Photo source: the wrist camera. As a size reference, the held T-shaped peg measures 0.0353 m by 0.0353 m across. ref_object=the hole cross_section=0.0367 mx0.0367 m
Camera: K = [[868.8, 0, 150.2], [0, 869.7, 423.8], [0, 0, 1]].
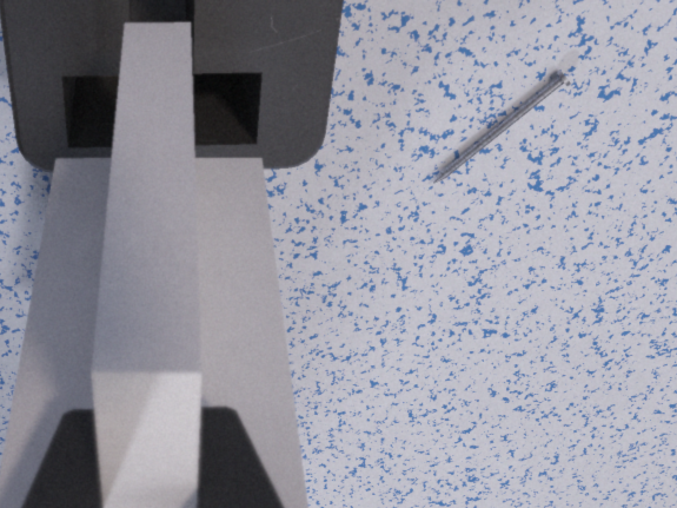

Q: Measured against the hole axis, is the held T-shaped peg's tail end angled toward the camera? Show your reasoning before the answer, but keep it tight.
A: If it were straight, the held T-shaped peg would be seen about 26° from end-on
It's seen about 28° from end-on
Its tail end leans 28 - 26 = 2° away from the camera, so its tip points toward the camera
=> No
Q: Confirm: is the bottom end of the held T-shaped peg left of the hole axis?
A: Yes
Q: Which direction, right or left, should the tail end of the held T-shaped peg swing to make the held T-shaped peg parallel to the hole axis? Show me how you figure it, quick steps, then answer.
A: Tip at (158, 130)
50 mm back along its center line: (153, 325)
If it were straight, that would be at (166, 311)
The difference has a component of 14.1 px left
At about 7.87 px/mm, that's 14.1 / 7.87 = 1.8 mm
Its tail end leans asin(1.8 / 50) = 2° that way, so its tip points right
=> Right
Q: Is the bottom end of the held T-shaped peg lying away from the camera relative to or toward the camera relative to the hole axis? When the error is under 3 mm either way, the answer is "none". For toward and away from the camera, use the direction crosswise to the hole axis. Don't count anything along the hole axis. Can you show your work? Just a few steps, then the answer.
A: Tip at (158, 130), hole at (161, 49)
Gap along the axis ≈ 20.0 mm
Pushed straight in, it lands at (156, 81)
Its miss has a component of 30.7 px away from the camera
Scale that way ≈ 5.53 px/mm
Offset = 30.7 / 5.53 = 5.6 mm
=> Away
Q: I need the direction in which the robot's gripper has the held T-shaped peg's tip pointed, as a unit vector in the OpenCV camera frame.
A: [0.02, -0.73, 0.68]
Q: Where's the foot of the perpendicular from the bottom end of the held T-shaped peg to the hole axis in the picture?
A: (164, 97)
